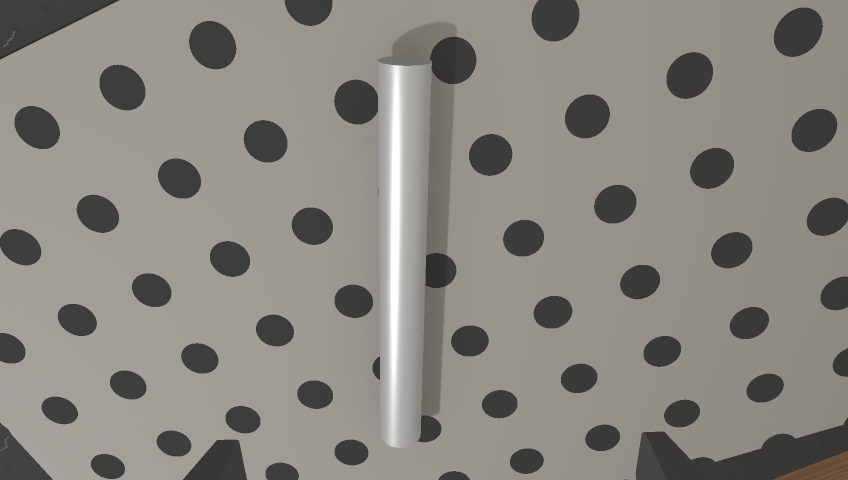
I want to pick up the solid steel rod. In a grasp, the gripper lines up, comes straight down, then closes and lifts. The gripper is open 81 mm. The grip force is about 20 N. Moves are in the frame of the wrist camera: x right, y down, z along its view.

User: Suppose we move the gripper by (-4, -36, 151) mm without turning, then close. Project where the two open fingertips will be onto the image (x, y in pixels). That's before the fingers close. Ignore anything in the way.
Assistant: (331, 262) and (513, 257)

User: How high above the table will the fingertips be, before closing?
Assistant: 10 mm

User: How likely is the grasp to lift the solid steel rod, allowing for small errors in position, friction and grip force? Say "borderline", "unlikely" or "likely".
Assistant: likely
